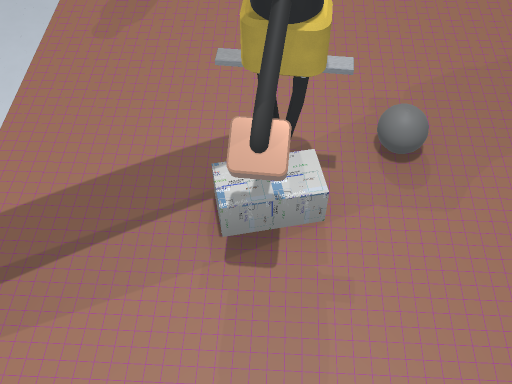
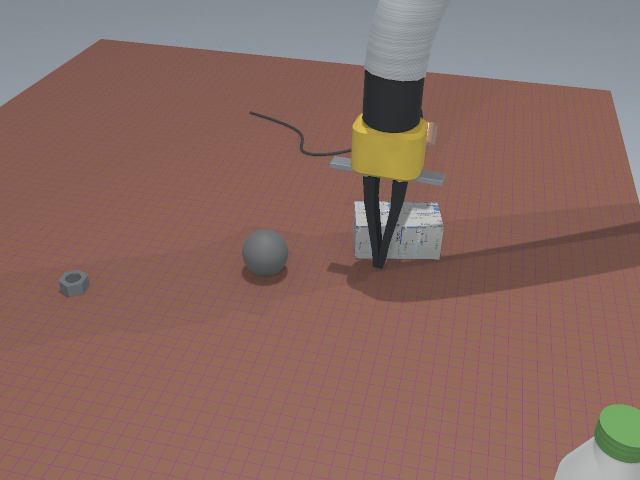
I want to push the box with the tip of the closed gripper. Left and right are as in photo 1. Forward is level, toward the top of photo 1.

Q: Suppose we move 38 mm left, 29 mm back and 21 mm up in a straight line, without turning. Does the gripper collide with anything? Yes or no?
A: Yes
